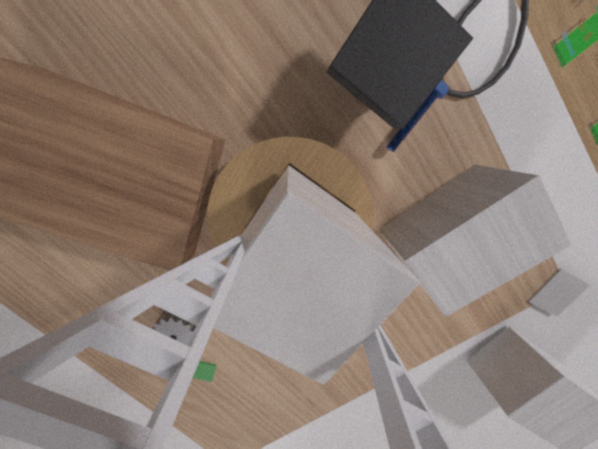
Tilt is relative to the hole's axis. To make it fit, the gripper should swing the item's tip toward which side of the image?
Right

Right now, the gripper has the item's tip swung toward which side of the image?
Left

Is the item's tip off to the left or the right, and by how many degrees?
The left, 2°
